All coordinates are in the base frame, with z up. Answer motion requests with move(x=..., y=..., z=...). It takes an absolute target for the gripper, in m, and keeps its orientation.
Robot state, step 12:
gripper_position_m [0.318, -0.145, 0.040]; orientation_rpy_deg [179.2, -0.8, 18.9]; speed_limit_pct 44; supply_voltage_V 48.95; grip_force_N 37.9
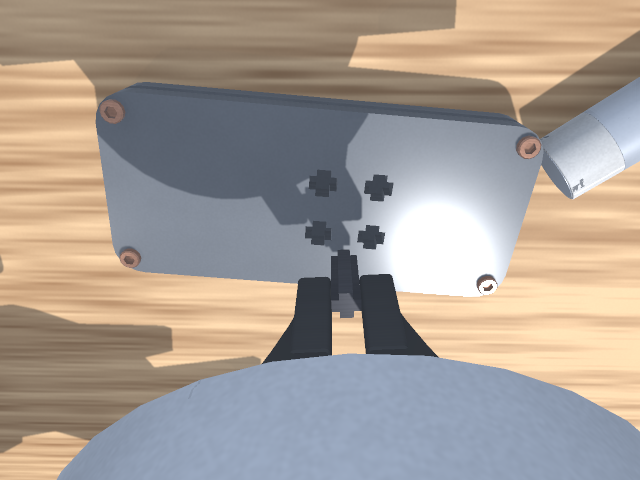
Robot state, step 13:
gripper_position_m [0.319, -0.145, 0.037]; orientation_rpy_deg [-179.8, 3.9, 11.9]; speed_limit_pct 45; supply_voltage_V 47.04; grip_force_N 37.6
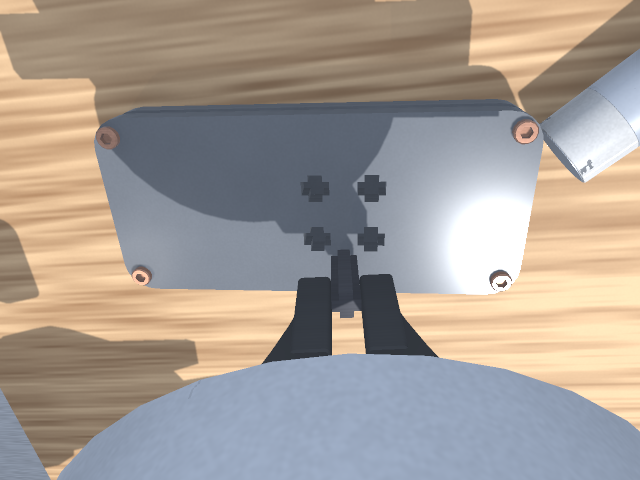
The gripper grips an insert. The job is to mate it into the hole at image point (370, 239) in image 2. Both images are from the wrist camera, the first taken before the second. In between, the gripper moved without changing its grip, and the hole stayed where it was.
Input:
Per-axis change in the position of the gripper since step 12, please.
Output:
[0.001, 0.000, -0.003]
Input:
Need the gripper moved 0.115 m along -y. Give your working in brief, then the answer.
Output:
Now at [0.319, -0.145, 0.037]
Move by [0.000, -0.115, 0.000]
x: 0.319 + 0.000 = 0.319
y: -0.145 - 0.115 = -0.260
z: 0.037 + 0.000 = 0.037
Answer: move(x=0.319, y=-0.260, z=0.037)
